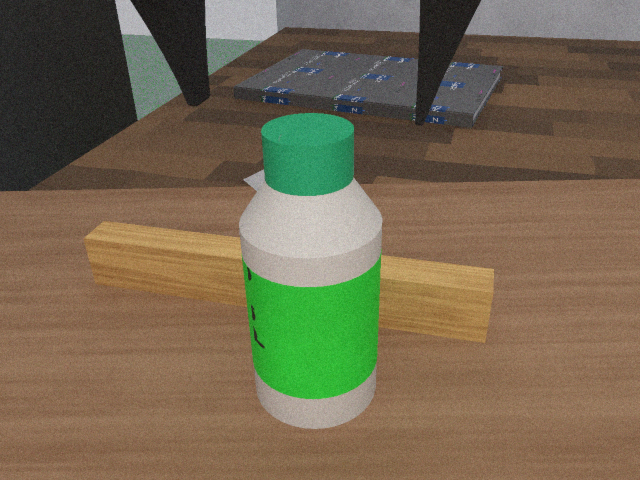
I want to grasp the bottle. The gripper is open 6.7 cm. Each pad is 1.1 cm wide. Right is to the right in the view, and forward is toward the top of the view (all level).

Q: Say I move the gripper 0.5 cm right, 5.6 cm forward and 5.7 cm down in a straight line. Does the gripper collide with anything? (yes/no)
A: no
